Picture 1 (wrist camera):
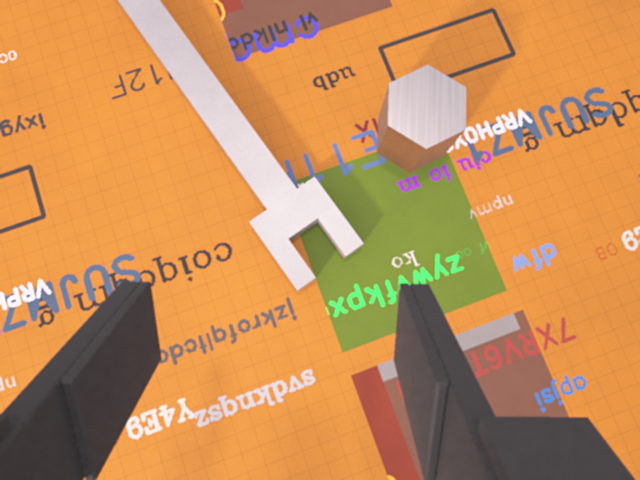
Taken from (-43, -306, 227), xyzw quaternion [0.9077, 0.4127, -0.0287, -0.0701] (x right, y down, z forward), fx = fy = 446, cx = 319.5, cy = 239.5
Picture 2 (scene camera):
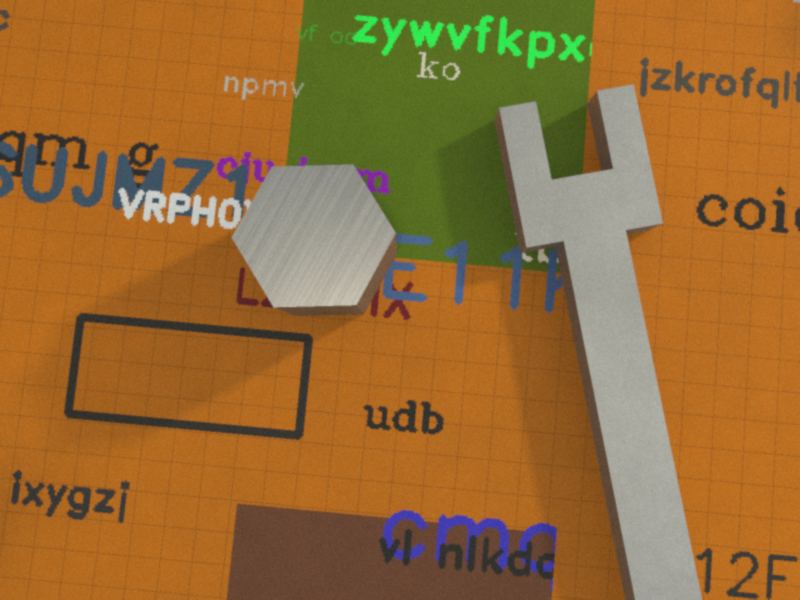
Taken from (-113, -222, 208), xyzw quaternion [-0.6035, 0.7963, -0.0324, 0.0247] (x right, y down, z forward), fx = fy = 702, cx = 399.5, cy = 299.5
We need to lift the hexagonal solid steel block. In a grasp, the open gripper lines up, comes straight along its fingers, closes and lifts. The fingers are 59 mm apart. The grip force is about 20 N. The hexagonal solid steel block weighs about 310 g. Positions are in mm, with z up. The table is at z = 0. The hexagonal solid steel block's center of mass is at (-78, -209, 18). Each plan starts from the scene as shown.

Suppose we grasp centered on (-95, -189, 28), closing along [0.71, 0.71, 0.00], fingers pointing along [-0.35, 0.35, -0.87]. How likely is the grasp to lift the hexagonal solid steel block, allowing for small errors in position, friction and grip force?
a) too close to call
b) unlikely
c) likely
a

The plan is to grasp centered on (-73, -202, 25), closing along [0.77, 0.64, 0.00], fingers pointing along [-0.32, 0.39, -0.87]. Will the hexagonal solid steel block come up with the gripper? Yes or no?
Yes

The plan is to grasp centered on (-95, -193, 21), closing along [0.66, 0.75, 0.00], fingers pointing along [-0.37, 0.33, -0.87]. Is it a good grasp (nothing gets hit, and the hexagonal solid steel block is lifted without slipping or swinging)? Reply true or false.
true
